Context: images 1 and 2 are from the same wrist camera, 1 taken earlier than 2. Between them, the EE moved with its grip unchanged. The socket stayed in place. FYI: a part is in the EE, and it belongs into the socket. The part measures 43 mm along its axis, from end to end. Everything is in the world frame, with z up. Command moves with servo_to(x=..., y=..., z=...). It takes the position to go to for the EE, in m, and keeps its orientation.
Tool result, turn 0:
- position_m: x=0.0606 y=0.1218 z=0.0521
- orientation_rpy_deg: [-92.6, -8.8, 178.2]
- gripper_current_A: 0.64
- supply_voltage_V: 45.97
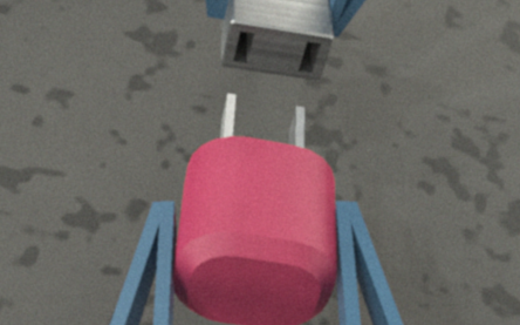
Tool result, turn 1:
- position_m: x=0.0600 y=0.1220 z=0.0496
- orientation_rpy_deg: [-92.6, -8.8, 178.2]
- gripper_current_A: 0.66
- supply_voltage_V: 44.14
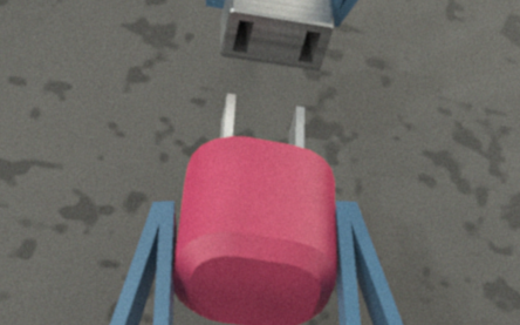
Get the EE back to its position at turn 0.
servo_to(x=0.0606, y=0.1218, z=0.0521)
